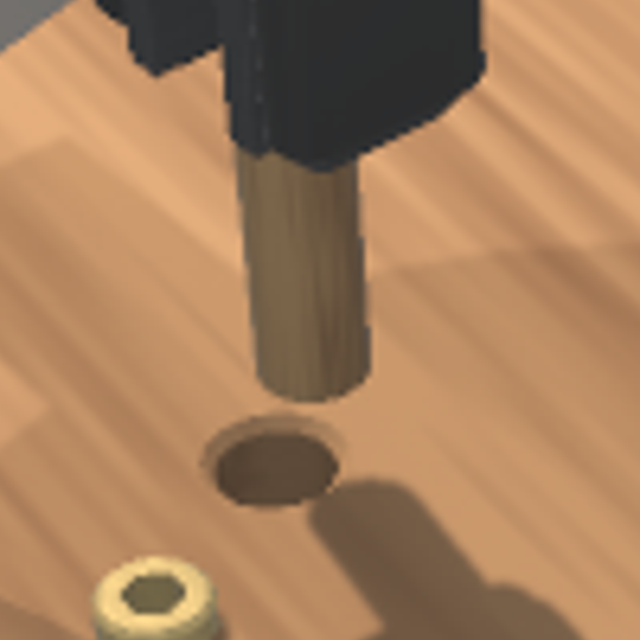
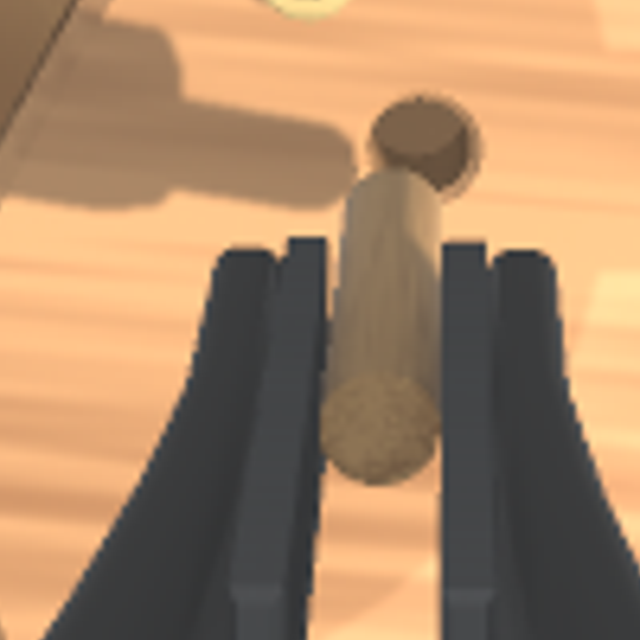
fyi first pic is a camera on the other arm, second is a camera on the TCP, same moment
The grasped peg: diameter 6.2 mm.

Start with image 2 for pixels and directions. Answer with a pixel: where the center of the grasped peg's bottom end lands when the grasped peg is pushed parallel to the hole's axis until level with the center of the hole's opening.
[391, 178]
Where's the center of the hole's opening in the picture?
[418, 151]
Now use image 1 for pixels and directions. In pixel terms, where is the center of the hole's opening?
[275, 460]
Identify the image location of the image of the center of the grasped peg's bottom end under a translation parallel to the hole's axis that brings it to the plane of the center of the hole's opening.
[322, 461]
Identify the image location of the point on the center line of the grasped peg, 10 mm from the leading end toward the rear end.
[300, 212]
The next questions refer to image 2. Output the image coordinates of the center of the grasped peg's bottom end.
[393, 216]
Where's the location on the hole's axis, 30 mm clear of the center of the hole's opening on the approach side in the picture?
[434, 346]
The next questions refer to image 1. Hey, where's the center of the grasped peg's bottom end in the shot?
[313, 365]
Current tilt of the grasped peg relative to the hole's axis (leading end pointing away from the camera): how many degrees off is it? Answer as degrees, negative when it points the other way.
3
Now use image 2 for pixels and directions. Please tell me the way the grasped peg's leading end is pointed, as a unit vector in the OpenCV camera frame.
[-0.01, -0.22, 0.98]
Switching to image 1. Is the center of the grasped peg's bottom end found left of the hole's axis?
No
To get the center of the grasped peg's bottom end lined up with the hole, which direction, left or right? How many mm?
Left, 2.5 mm
